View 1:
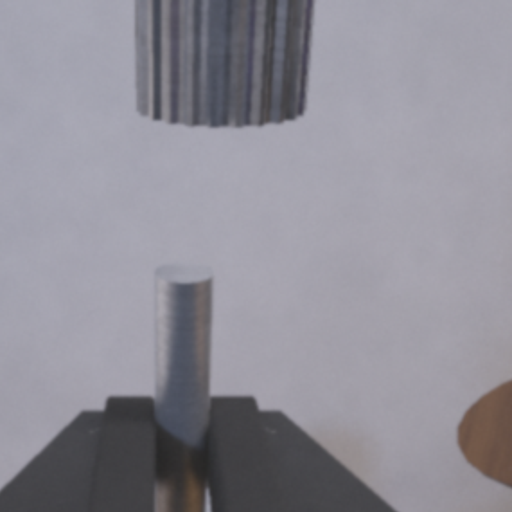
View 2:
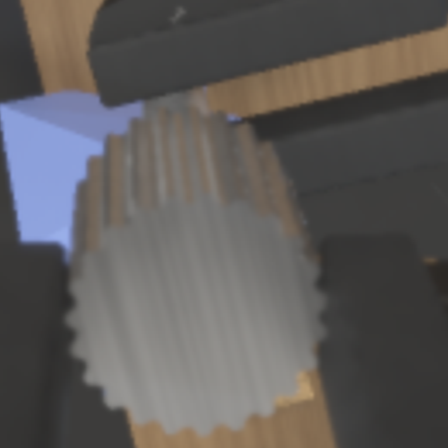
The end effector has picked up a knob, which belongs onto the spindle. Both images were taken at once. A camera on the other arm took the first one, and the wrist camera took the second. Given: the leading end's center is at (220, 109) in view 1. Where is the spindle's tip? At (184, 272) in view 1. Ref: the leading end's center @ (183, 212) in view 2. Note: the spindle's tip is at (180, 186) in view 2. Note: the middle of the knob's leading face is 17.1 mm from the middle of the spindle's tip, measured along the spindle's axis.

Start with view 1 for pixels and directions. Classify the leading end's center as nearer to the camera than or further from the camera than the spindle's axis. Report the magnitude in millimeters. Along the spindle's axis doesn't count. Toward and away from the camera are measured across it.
nearer, 0.7 mm
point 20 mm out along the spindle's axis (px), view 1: (186, 76)
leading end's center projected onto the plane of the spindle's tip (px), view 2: (179, 147)
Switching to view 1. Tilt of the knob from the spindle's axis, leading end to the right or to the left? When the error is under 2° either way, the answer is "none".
none
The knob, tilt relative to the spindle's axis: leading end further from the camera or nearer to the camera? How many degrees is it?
further, 1.1°
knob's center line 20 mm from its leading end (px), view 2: (196, 313)
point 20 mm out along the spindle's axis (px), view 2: (186, 269)
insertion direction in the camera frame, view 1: [0.00, 0.85, 0.52]
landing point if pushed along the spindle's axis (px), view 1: (215, 274)
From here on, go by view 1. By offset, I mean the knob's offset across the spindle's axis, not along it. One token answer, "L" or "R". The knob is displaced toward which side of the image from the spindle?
R
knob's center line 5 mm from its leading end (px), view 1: (222, 54)
